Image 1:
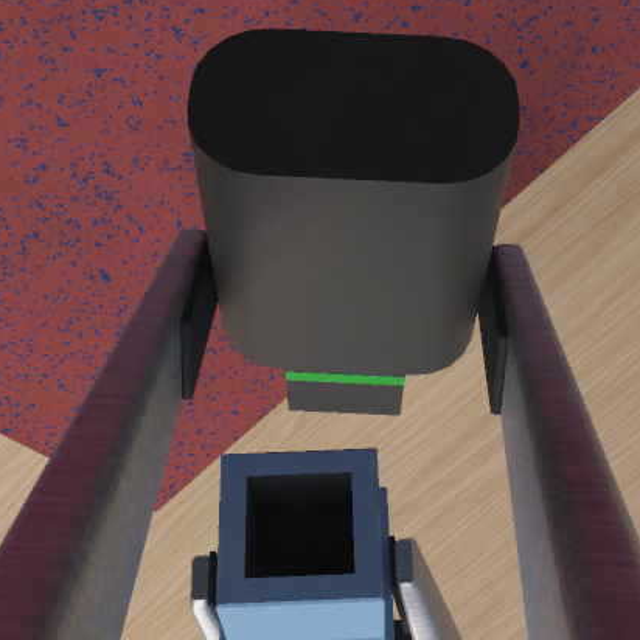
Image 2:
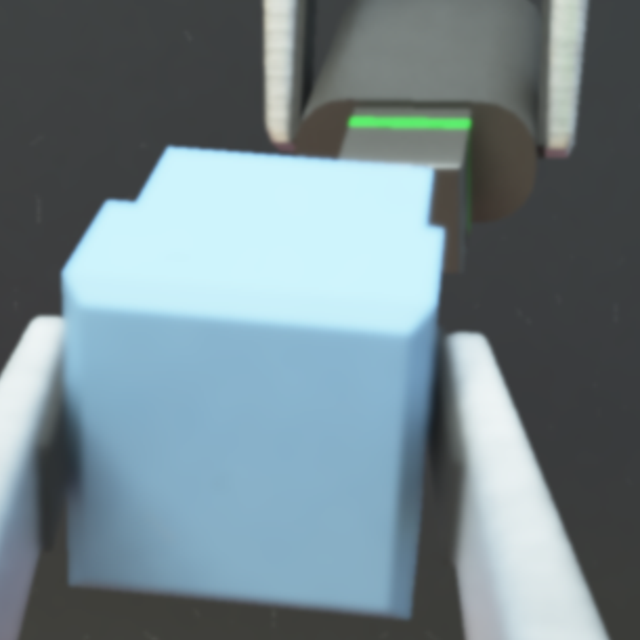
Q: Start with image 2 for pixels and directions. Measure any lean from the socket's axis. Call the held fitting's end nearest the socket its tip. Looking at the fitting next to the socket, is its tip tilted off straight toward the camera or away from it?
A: Its tip is tilted off away from the camera.
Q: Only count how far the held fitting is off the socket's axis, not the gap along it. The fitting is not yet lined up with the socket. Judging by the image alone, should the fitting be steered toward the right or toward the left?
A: Toward the left
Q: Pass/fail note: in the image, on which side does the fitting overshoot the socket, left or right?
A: Right
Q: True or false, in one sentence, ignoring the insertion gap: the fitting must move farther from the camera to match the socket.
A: False, it must not move farther from the camera.
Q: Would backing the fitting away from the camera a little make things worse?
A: Yes
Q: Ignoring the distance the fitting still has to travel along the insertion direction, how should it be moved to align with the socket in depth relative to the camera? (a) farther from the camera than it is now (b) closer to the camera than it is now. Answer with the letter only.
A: b
